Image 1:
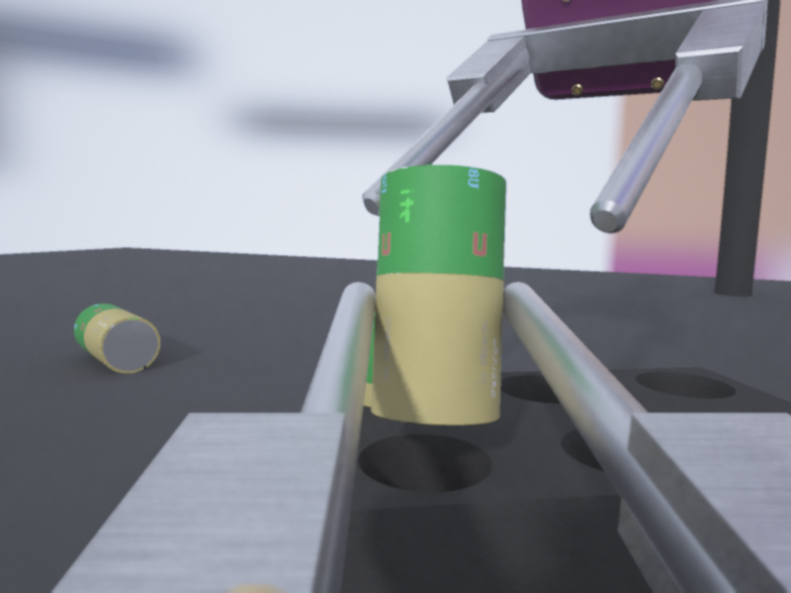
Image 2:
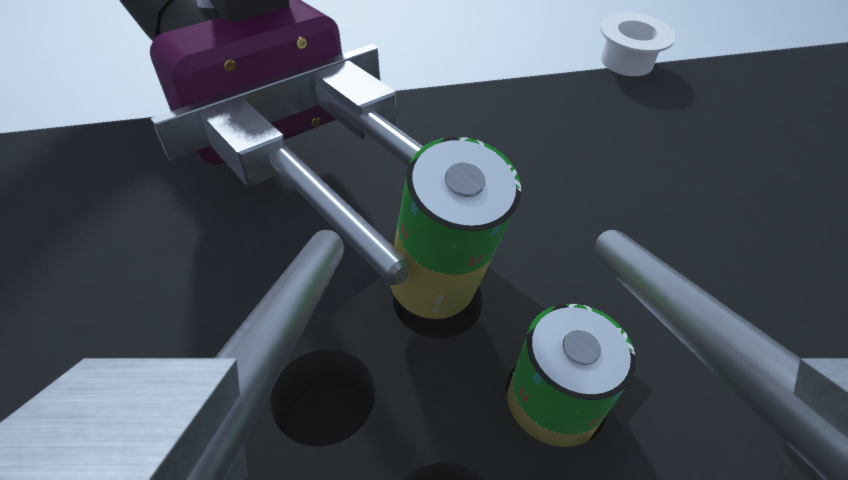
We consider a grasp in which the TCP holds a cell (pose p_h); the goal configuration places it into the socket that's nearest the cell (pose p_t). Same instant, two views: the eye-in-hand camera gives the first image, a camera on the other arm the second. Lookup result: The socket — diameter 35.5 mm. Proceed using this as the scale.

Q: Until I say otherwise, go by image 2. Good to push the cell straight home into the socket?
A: No. Swing the cell's top 6° left and 9° away from the camera, pivoting on its tip. Move the cell 3 mm right. Then push it straight in.
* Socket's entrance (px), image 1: (425, 459)
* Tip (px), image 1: (434, 414)
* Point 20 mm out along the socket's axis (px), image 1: (426, 386)
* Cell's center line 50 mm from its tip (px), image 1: (441, 222)
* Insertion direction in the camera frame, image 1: [-0.02, 0.99, 0.14]
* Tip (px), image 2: (432, 278)
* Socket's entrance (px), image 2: (437, 298)
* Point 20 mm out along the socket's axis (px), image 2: (441, 267)
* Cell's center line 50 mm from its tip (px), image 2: (457, 202)
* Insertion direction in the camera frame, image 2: [-0.04, 0.65, 0.76]
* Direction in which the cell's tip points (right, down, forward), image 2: [-0.14, 0.50, 0.85]
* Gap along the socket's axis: 13 mm
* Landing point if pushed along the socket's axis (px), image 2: (431, 298)
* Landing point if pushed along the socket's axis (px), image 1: (433, 462)
